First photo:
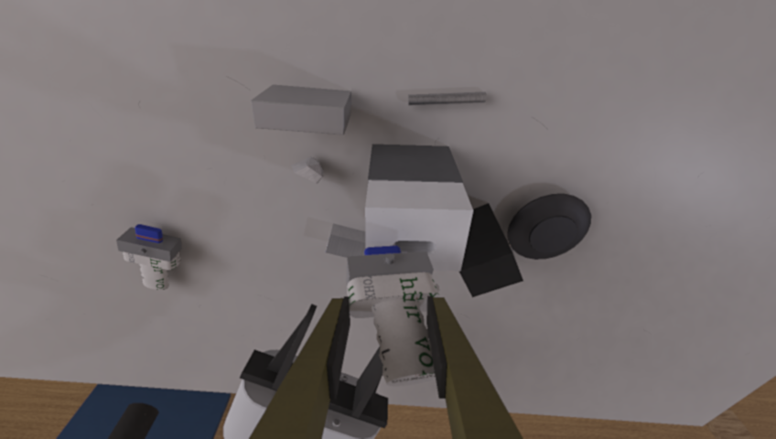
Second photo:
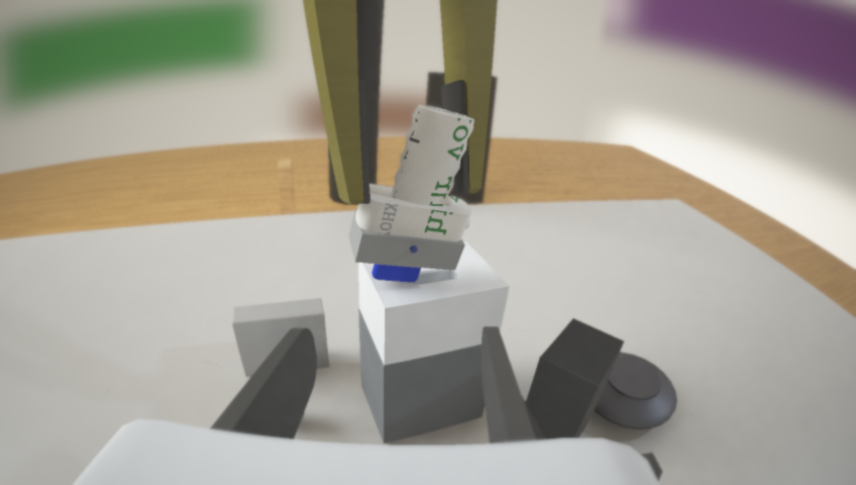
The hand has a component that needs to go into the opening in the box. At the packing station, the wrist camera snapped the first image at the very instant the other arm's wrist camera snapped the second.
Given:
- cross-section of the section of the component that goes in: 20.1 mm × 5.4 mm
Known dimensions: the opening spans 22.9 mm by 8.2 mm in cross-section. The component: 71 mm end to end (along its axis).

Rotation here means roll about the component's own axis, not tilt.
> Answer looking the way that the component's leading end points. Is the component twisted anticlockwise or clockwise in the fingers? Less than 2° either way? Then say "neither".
Clockwise
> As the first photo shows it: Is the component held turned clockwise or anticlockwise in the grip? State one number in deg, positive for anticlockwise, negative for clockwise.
-7
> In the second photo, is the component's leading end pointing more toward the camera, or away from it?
Away
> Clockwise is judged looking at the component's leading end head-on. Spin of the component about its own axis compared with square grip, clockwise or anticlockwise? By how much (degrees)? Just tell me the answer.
7° anticlockwise
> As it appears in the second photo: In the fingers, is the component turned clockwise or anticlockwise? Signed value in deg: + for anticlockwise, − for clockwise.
-7
